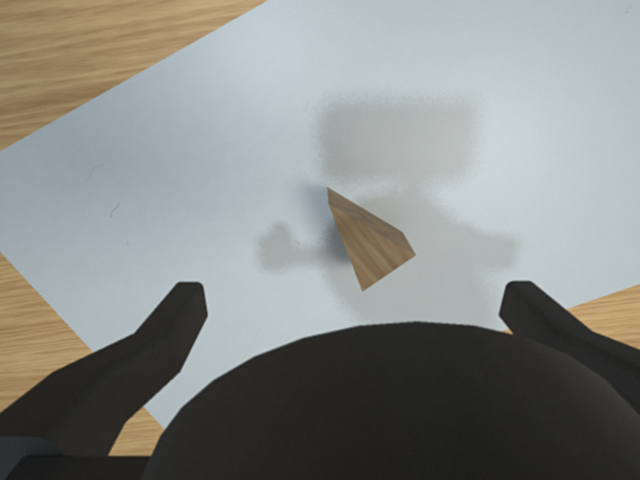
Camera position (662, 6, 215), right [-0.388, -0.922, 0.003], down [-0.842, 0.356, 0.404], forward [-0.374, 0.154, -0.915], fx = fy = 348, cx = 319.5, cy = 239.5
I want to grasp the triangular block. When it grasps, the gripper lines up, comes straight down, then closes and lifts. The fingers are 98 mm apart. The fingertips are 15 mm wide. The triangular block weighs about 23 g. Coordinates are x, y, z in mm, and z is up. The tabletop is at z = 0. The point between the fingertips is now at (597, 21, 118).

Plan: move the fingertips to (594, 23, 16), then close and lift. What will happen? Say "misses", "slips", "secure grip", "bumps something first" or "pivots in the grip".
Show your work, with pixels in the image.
Open fingertips: (256, 211) and (418, 210)
Their height above the table: 16 mm
Way in: clear.
The fingers overlap it by 19 mm from their tips.
Width at the pads: 24 mm
Once gripped, the pads press on it about 20° from head-on.
Weight: about 23 g
Center of mass: (365, 239), 21 mm horizontally from the middle of where it's gripped
The pads can hold that.
Answer: secure grip

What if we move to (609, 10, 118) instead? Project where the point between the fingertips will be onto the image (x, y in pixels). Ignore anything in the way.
(375, 260)

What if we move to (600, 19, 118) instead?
(356, 292)

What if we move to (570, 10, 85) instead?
(393, 299)

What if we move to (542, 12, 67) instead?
(397, 322)
